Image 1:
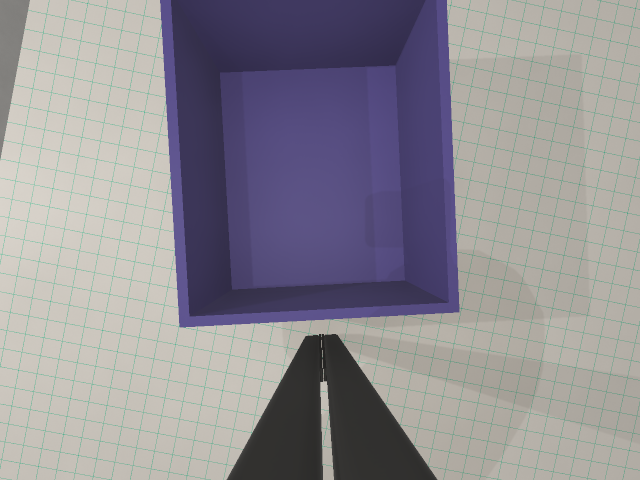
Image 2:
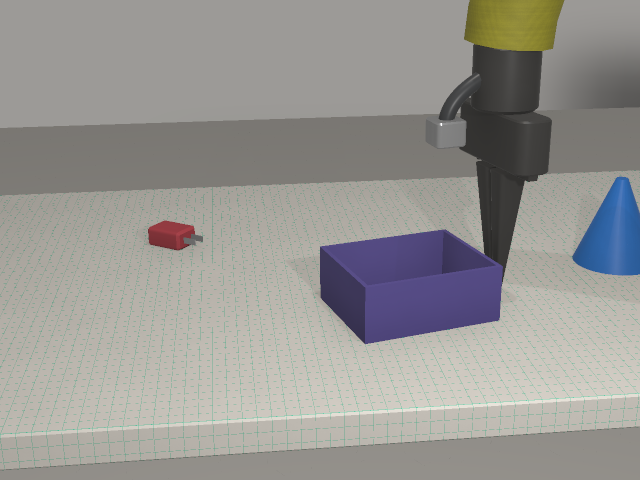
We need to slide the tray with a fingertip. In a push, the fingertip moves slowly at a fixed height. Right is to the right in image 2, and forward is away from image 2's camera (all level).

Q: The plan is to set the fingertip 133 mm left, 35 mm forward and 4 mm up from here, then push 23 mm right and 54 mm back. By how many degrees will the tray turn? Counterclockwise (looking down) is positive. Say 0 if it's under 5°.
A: 12
